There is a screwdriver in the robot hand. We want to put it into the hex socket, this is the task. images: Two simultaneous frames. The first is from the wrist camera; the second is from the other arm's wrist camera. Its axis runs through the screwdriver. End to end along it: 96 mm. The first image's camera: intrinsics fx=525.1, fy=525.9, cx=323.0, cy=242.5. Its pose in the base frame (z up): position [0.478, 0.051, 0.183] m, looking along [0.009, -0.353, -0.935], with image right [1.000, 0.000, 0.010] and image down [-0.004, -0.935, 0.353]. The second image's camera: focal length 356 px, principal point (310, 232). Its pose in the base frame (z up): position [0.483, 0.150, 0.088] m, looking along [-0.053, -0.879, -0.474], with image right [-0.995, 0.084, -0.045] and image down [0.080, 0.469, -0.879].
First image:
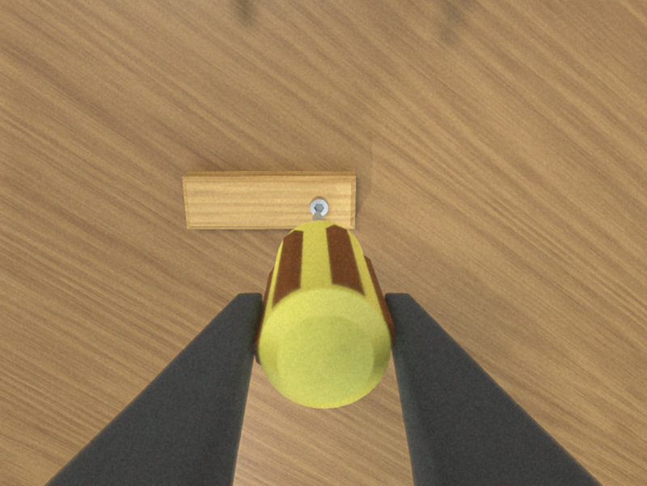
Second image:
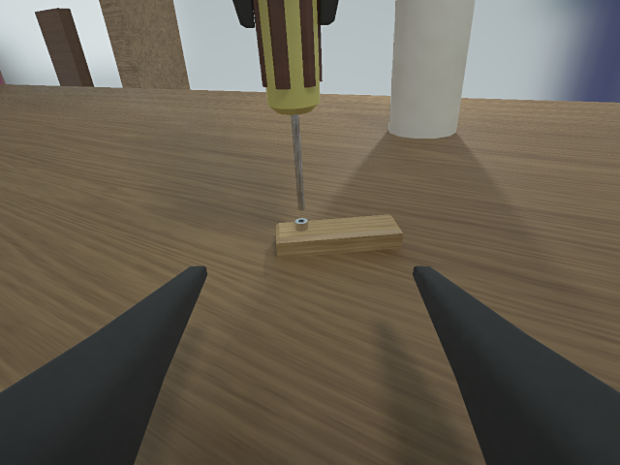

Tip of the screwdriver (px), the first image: (317, 216)
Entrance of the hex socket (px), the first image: (319, 208)
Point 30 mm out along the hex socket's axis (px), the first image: (319, 239)
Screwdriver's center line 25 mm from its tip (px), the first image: (318, 236)
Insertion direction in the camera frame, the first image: [-0.01, -0.35, 0.94]
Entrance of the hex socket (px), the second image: (301, 220)
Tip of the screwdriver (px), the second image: (301, 209)
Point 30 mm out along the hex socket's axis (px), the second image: (297, 158)
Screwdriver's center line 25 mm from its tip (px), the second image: (298, 158)
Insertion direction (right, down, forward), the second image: [0.05, 0.88, 0.47]
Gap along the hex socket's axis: 5.3 mm
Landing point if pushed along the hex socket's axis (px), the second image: (302, 219)
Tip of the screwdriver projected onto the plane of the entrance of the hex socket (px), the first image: (317, 211)
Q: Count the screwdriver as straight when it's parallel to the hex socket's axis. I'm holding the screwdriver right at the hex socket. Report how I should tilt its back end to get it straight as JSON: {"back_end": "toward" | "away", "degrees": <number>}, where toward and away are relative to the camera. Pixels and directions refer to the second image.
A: {"back_end": "away", "degrees": 5}
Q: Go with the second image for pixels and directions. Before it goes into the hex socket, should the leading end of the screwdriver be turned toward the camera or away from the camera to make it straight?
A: toward
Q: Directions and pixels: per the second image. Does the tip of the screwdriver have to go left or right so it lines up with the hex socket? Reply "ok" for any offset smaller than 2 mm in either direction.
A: ok
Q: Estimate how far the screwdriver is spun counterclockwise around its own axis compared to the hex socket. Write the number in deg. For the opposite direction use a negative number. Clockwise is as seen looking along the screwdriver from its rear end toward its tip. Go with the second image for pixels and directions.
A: 0
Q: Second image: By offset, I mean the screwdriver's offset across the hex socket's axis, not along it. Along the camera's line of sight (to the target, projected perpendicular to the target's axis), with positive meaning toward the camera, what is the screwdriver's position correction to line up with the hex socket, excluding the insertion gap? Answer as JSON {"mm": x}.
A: {"mm": 1.2}
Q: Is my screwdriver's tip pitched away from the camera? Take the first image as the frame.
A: Yes.
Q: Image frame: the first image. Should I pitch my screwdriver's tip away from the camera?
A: No.
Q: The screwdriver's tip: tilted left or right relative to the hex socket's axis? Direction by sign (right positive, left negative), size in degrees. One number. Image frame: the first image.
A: -1
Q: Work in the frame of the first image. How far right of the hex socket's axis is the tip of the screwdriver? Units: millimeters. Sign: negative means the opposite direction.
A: -0.5
